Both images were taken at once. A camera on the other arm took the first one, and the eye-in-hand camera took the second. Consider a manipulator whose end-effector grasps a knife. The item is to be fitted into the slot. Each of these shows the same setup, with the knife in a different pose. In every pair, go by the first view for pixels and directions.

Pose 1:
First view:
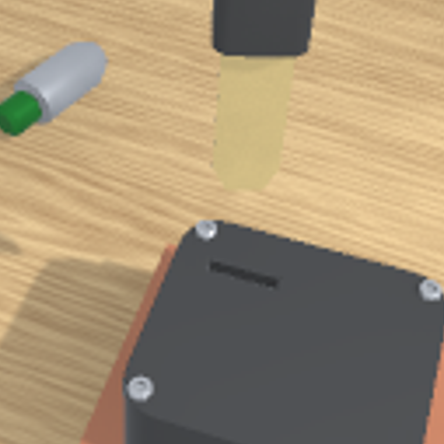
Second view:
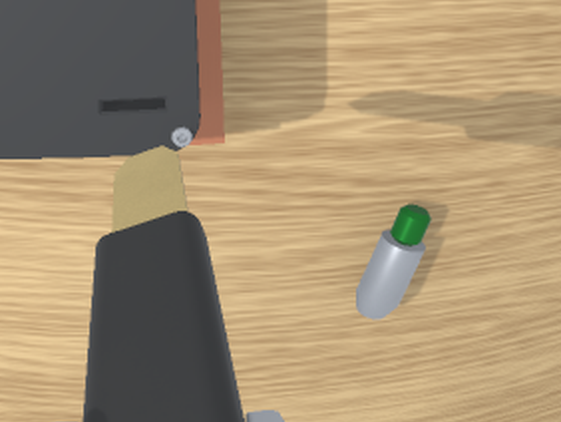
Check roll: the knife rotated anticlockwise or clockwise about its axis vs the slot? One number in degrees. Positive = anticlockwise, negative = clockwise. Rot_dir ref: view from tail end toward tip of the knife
+18
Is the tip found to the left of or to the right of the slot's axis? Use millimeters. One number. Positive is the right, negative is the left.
-2.1
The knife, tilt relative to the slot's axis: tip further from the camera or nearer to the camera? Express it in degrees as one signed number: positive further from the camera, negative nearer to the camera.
0
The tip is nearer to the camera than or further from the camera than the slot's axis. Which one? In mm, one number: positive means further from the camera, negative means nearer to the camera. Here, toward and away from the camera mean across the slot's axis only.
+3.0
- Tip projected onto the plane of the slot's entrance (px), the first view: (235, 262)

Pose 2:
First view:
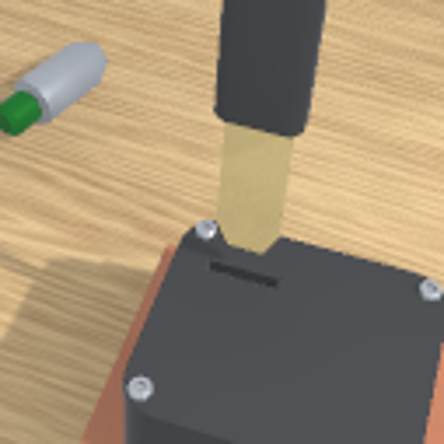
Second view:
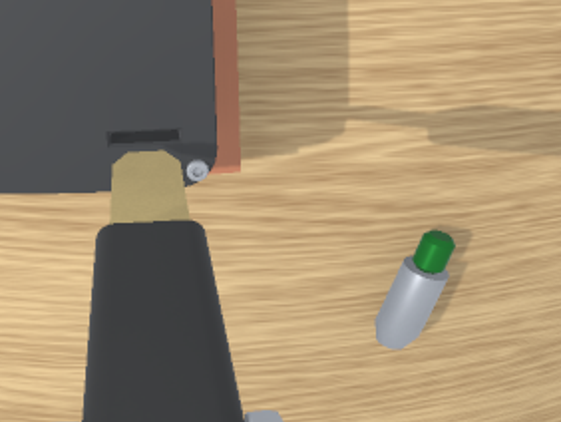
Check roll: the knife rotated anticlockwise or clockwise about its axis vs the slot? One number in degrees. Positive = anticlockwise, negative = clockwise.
0
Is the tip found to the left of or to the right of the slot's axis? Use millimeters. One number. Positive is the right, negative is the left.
0.0
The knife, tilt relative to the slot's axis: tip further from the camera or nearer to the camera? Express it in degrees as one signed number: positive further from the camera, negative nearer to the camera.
0
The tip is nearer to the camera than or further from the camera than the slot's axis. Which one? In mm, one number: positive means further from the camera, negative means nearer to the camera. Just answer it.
0.0
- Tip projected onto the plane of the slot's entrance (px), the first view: (242, 272)

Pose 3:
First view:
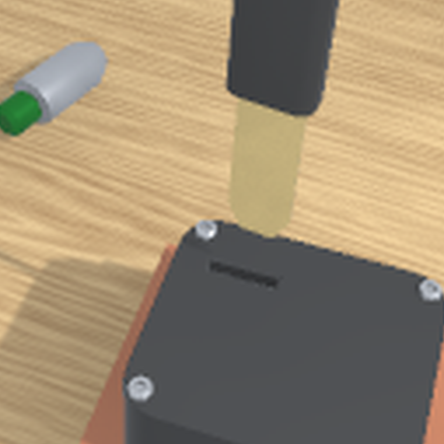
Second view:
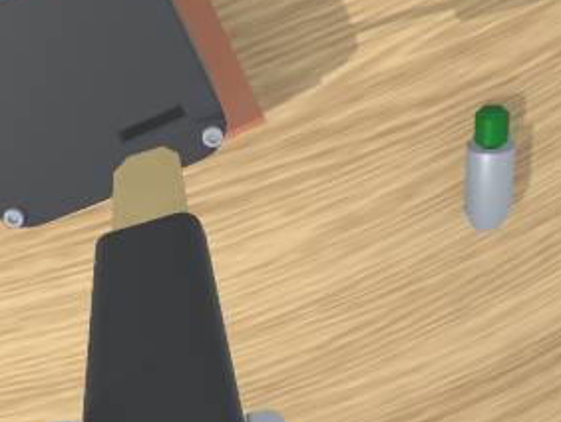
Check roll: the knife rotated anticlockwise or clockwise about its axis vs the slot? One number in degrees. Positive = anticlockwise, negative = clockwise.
-7
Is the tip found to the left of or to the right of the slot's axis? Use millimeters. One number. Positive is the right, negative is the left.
+2.2
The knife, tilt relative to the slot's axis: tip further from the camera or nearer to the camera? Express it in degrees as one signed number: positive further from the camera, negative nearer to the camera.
0
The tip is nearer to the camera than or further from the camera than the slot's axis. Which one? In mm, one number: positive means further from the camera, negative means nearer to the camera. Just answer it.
-0.7
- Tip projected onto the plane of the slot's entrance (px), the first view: (250, 275)
